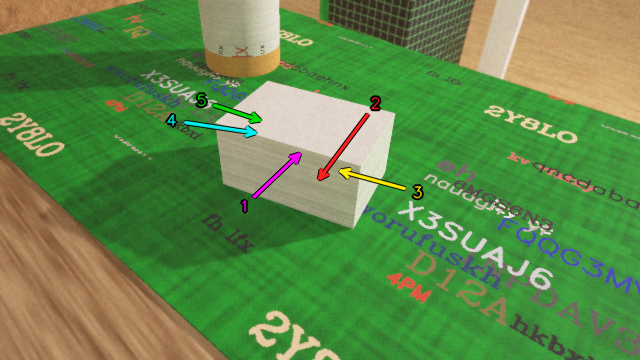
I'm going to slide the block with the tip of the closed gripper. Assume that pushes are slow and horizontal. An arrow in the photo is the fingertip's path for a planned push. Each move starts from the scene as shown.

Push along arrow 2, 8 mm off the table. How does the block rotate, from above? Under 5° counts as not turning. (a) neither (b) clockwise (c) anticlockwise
b

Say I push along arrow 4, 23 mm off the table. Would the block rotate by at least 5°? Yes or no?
No

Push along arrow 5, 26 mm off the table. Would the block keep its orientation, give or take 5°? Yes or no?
Yes
